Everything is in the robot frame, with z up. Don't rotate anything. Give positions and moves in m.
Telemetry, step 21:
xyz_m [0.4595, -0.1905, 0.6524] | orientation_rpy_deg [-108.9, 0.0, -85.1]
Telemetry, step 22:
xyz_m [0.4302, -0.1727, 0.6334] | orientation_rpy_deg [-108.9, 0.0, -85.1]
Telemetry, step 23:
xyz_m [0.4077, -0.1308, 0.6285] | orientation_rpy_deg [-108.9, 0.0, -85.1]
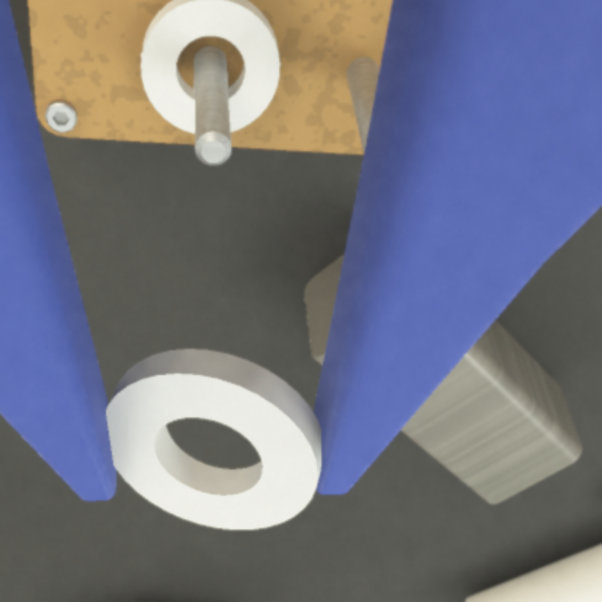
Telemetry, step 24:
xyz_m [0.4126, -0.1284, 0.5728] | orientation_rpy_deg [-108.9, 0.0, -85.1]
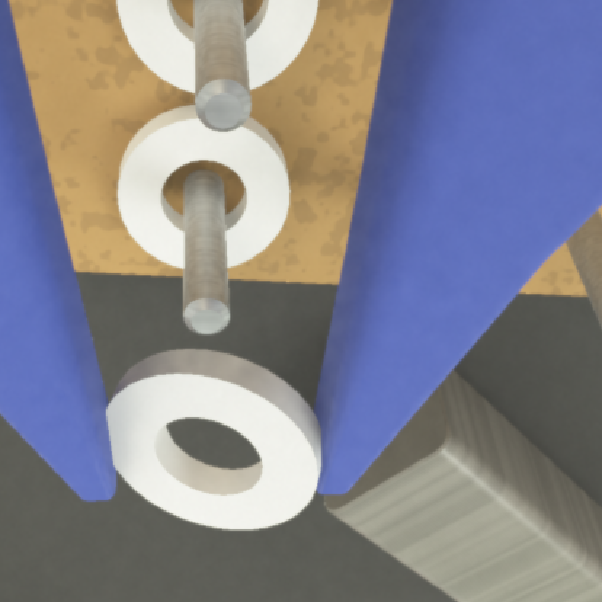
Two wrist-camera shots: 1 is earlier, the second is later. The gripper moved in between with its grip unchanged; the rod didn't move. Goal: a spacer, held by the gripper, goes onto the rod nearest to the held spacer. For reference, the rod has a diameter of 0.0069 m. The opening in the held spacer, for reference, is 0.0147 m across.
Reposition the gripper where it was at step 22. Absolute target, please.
[0.4302, -0.1727, 0.6334]
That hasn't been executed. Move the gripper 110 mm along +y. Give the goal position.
[0.4126, -0.0184, 0.5728]
